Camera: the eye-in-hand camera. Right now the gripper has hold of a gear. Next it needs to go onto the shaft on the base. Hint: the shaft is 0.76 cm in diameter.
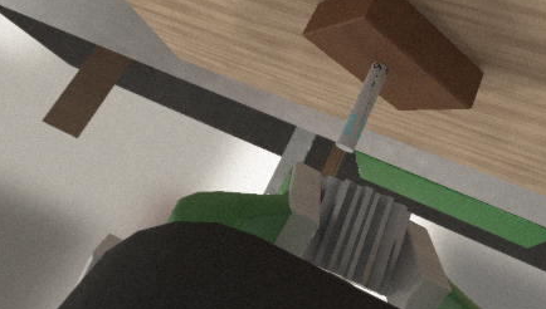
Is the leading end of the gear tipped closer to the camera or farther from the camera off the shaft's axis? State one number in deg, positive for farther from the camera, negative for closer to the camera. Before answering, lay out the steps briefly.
If it were straight, the gear would be seen about 81° from end-on
It's seen about 79° from end-on
Its rear end leans 81 - 79 = 2° closer to the camera, so its leading end points farther from the camera
Answer: 2
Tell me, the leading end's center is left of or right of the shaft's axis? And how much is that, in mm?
right, 12.3 mm
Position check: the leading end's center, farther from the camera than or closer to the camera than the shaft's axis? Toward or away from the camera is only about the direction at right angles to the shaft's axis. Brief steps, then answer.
Leading end at [364, 196], shaft at [344, 148]
Gap along the axis ≈ 19.5 mm
Pushed straight on, it lands at [388, 137]
Its miss has a component of 27.3 px closer to the camera
Scale that way ≈ 0.76 px/mm
Offset = 27.3 / 0.76 = 35.9 mm
Answer: closer
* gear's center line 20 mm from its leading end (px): [339, 264]
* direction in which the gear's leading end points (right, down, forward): [0.37, -0.84, 0.39]
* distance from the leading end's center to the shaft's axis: 38.2 mm
